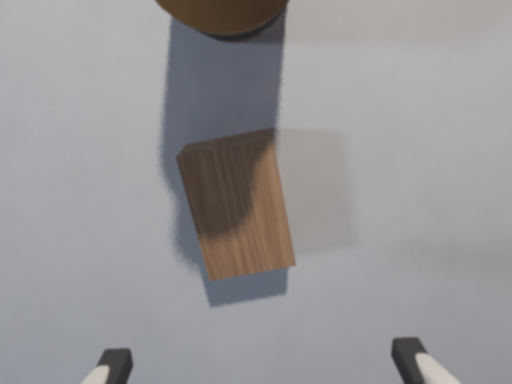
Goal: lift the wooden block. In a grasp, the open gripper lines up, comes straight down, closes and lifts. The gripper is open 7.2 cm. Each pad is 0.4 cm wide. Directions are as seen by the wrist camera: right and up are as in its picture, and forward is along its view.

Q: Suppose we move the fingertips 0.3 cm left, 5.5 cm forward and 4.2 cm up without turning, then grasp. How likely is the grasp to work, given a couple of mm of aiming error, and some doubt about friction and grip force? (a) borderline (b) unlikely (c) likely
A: c
